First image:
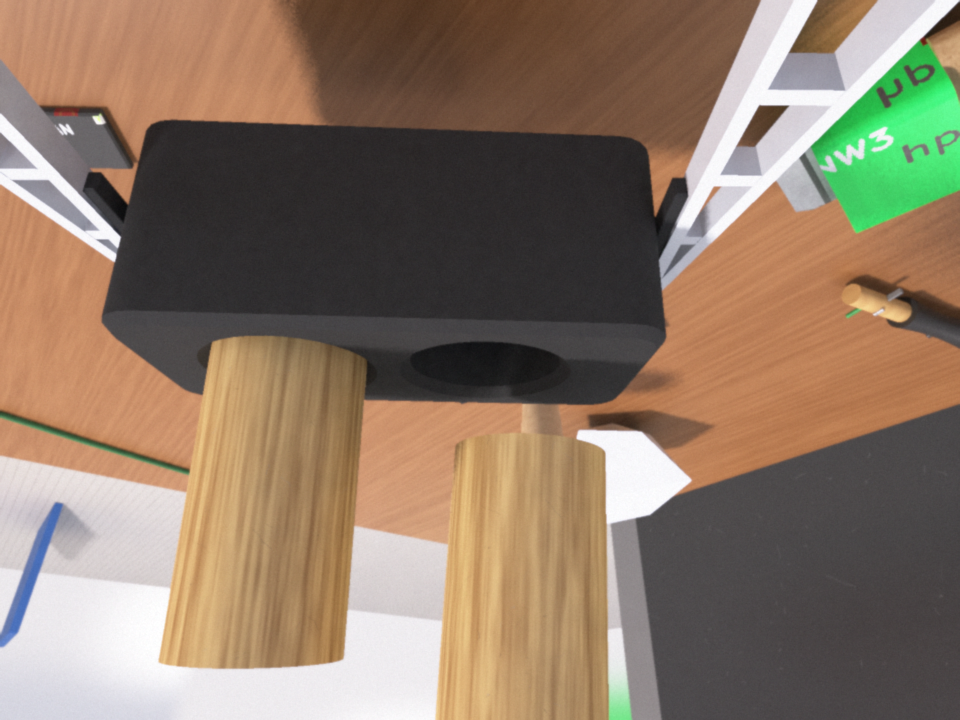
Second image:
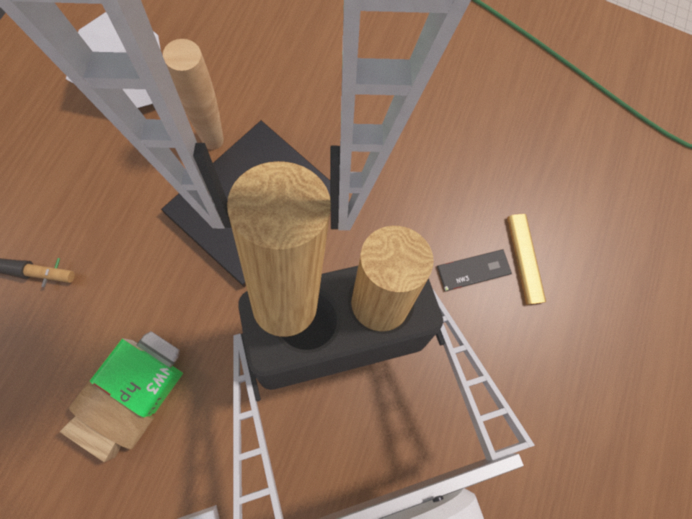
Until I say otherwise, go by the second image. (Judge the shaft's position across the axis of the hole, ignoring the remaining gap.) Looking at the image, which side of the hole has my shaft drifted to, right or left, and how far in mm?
Left, 9 mm
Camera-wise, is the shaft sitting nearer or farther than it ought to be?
farther
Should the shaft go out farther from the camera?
No
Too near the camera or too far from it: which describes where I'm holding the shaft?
Too far from it.
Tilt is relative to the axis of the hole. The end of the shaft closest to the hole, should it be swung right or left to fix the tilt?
It should be swung right.
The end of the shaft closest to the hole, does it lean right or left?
It leans left.
